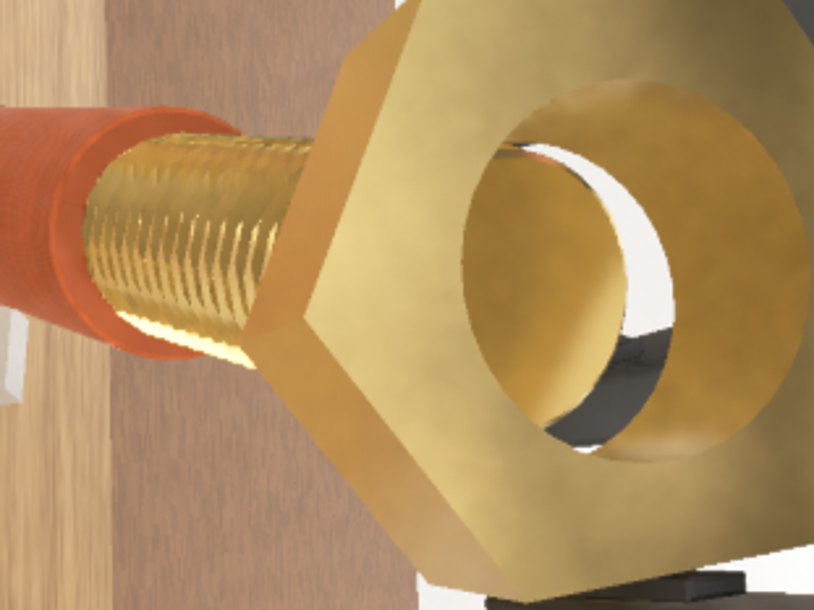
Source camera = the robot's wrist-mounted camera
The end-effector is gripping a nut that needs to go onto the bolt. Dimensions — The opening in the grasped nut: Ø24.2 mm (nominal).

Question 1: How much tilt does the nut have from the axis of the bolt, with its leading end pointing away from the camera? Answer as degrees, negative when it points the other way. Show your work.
Leading end at [527, 304]
20 mm back along its center line: [639, 272]
If it were straight, that would be at [688, 334]
The difference has a component of 52.9 px toward the camera
At about 12.57 px/mm, that's 52.9 / 12.57 = 4.2 mm
Its rear end leans asin(4.2 / 20) = 12° that way, so its leading end points away from the camera
Answer: 12
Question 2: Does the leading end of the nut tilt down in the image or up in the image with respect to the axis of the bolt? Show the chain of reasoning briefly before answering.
Leading end at [527, 304]
20 mm back along its center line: [639, 272]
If it were straight, that would be at [688, 334]
The difference has a component of 51.7 px up in the image
At about 15.75 px/mm, that's 51.7 / 15.75 = 3.3 mm
Its rear end leans asin(3.3 / 20) = 9° that way, so its leading end points down in the image
Answer: Down
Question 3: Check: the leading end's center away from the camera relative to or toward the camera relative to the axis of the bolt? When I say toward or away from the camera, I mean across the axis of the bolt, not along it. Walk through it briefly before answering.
Leading end at [527, 304], bolt at [512, 297]
Gap along the axis ≈ 7.4 mm
Pushed straight on, it lands at [478, 295]
Its miss has a component of 34.6 px toward the camera
Scale that way ≈ 10.88 px/mm
Offset = 34.6 / 10.88 = 3.2 mm
Answer: Toward
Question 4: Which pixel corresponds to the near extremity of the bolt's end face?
[393, 275]
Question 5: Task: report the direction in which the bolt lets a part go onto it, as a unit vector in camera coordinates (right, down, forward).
[-0.50, -0.20, 0.84]
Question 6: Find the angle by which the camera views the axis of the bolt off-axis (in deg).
31 degrees
